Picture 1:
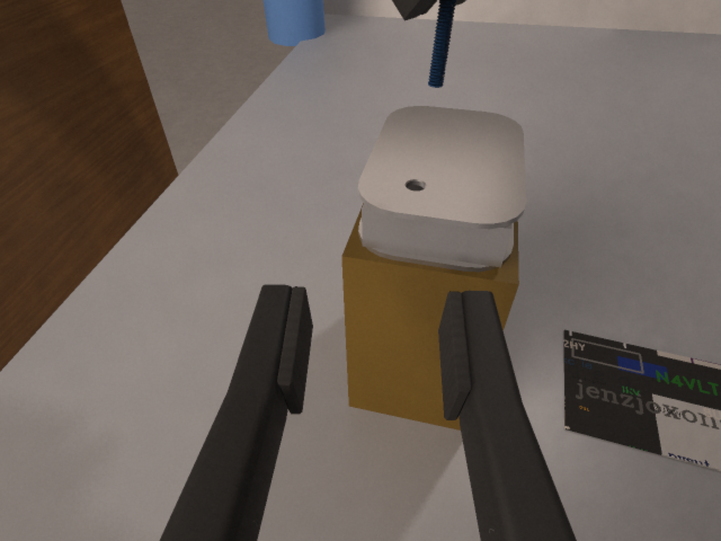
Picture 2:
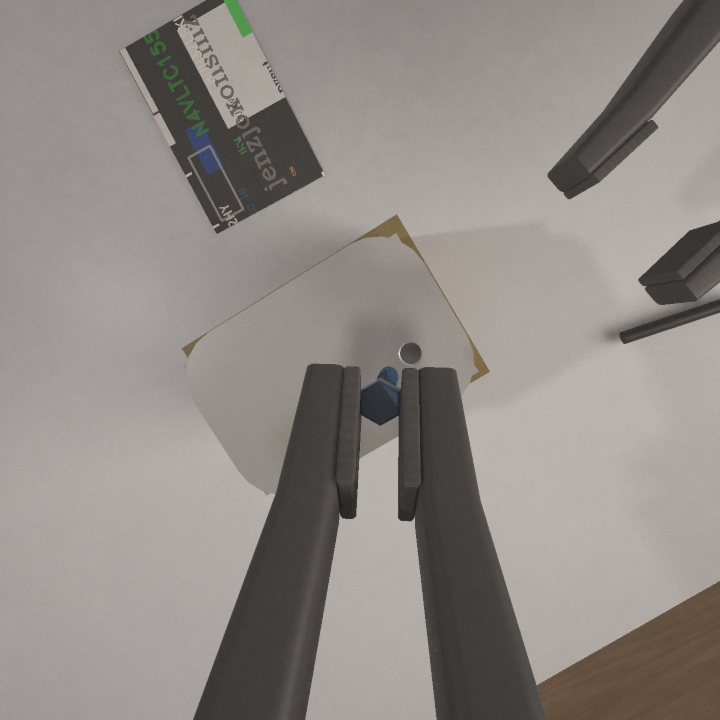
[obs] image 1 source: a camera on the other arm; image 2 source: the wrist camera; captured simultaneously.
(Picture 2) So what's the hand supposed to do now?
Tilt the grasped fastener's back end 4 degrees to the right, pivoting on its tip. Shift the grasped fastener 5.7 mm to the right and 1.0 mm toward the top of the picture. Then guide it straight in.
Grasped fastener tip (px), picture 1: (435,85)
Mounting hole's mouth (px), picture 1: (415,185)
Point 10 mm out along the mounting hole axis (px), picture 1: (418,153)
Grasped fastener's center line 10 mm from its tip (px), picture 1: (441,42)
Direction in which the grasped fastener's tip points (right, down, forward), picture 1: [-0.04, 0.75, 0.66]
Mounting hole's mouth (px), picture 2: (410,353)
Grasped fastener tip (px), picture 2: (388,375)
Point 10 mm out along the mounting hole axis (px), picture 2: (413,359)
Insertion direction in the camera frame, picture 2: [0.04, -0.11, 0.99]
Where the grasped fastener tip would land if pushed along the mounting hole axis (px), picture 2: (387,357)
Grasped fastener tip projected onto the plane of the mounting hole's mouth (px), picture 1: (425,176)

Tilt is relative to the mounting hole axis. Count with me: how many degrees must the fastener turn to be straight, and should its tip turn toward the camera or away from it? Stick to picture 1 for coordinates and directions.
3 degrees, away from the camera.

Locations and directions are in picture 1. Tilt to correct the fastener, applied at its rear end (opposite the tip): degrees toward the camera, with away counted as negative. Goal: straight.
3°

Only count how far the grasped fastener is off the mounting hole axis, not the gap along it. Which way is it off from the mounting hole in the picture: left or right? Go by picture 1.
Right
